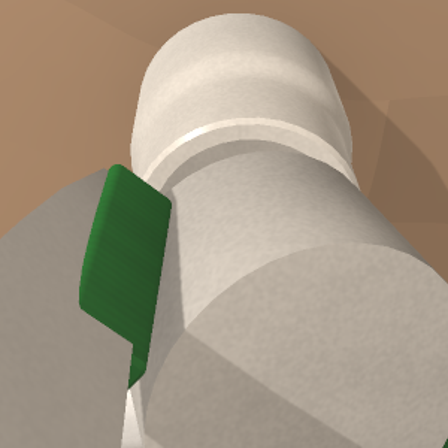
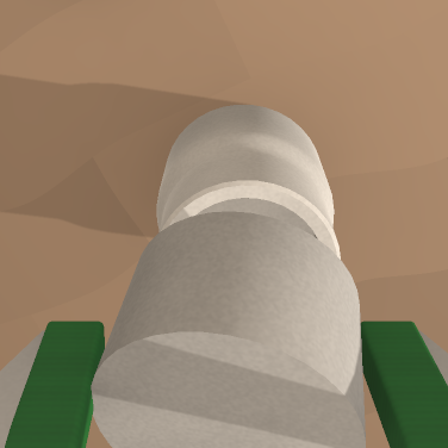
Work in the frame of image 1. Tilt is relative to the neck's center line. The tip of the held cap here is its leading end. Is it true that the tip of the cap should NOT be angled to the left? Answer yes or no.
yes

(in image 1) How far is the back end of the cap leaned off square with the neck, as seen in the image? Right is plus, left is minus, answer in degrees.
14.7°

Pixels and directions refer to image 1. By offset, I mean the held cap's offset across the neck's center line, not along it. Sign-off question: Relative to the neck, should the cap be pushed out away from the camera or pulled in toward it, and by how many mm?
In toward the camera, 1 mm

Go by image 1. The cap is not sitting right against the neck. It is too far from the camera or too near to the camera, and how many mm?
Too far from the camera, by 1 mm.

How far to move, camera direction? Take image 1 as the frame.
1 mm toward the camera.

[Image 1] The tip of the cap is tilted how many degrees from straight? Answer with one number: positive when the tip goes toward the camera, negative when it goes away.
-3.3°

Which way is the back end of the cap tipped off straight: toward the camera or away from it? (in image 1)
The back end is tipped toward the camera.
